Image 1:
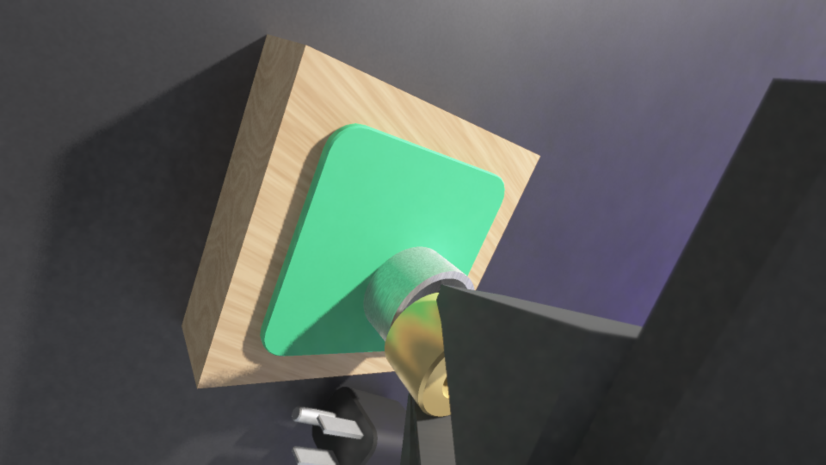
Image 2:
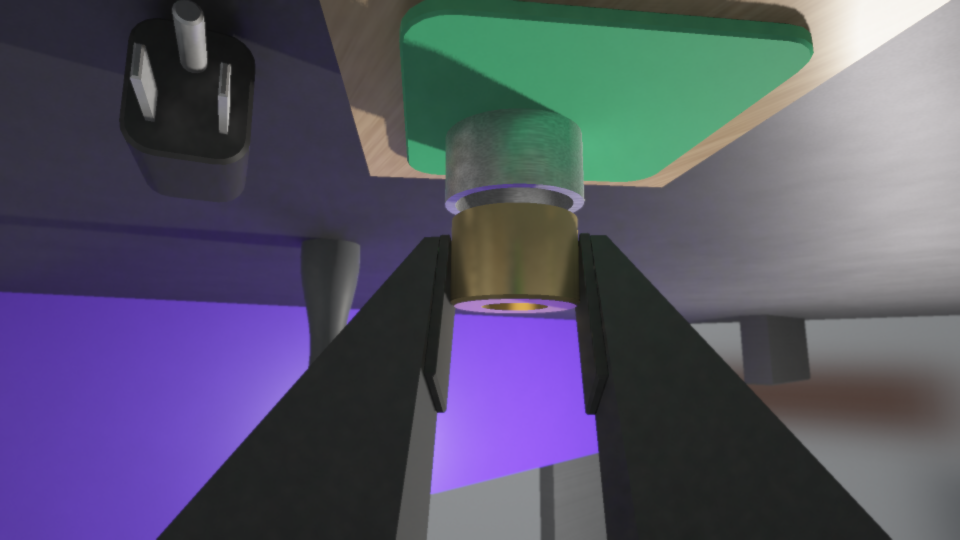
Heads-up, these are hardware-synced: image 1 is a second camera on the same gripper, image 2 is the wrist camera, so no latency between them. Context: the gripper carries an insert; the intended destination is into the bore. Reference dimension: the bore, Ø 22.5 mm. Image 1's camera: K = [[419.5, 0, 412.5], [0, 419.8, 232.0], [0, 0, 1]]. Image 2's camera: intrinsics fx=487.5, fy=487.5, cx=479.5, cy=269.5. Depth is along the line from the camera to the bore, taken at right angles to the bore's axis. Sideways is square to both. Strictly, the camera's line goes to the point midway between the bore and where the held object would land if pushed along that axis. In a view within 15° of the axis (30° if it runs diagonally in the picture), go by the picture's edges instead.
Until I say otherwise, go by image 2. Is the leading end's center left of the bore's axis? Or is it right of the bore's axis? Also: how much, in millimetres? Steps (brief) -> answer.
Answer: Leading end at [514, 222], bore at [514, 205]
Gap along the axis ≈ 4.8 mm
Pushed straight in, it lands at [513, 196]
Its miss has a component of 0.1 px left
Scale that way ≈ 5.41 px/mm
Offset = 0.1 / 5.41 = 0.0 mm
Answer: 0.0 mm

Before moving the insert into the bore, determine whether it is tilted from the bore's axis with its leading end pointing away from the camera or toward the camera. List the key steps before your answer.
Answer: Leading end at [514, 222]
10 mm back along its center line: [514, 277]
If it were straight, that would be at [514, 278]
The difference has a component of 0.3 px toward the camera
At about 0.76 px/mm, that's 0.3 / 0.76 = 0.4 mm
Its rear end leans asin(0.4 / 10) = 2° that way, so its leading end points away from the camera
Answer: away

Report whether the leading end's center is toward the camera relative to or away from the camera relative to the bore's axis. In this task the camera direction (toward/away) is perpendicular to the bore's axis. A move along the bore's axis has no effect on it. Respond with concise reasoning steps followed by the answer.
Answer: Image 2: leading end at [514, 222], bore at [514, 205]
Image 1: leading end at [426, 332], bore at [434, 317]
Let g be the gap along the axis, d the offset away from image 2's camera, and s the offset to the right in image 2
s ≈ 0.0 mm
In image 2 it looks 2.9 mm out along the axis: 0.96 g + 0.28 d = 2.9
In image 1 it looks 3.9 mm across the axis (down is positive): -0.65 d - 0.76 s = 3.9
Solving: g = 4.8 mm, d = -6.0 mm
Answer: toward

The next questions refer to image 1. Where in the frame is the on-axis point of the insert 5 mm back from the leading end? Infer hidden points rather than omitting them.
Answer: [438, 346]

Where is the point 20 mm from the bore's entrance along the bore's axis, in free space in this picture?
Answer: [488, 369]

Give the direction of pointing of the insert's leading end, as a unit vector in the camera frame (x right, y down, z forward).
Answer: [-0.51, -0.43, 0.74]

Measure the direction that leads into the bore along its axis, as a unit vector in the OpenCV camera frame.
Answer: [-0.54, -0.42, 0.72]

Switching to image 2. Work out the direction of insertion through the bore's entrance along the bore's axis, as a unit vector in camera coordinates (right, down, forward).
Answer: [0.00, -0.99, 0.15]

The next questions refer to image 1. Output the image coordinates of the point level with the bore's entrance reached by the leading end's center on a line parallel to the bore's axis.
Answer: [415, 320]
